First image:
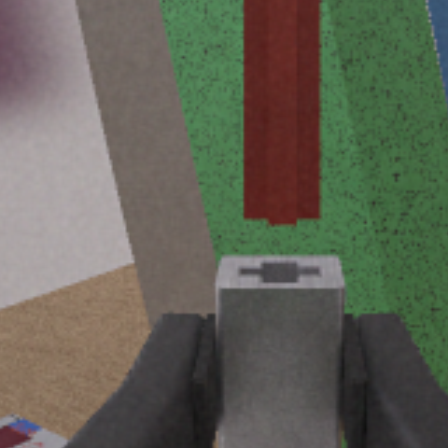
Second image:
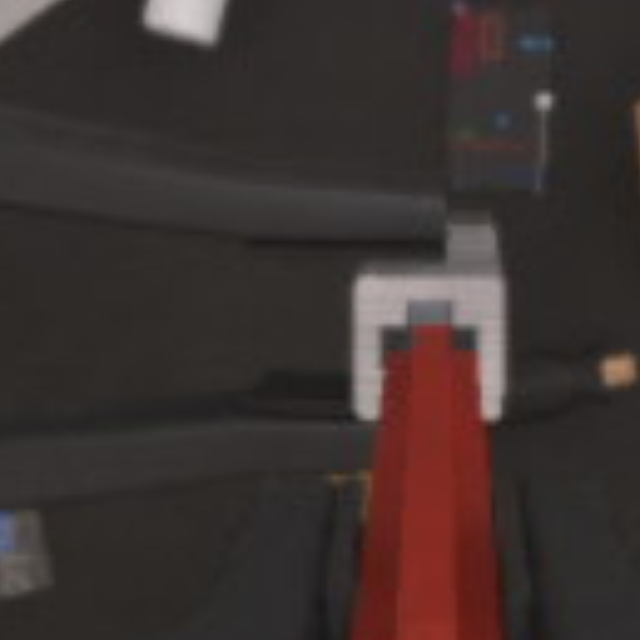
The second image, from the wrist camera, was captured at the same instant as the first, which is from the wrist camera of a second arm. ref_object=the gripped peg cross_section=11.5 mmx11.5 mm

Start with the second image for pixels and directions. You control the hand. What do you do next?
It's lined up and straight, so push it straight in.
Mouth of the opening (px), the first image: [280, 270]
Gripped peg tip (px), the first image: [282, 217]
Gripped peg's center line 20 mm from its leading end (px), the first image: [282, 87]
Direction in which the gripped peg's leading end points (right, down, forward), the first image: [0.00, 0.99, 0.13]
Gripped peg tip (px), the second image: [431, 368]
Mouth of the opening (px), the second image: [429, 349]
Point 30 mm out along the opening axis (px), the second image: [428, 417]
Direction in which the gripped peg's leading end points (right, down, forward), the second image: [0.02, -0.11, 0.99]
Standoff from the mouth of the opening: 8.5 mm
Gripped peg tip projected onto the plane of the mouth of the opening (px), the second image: [431, 351]
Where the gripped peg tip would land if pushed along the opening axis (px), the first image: [282, 270]
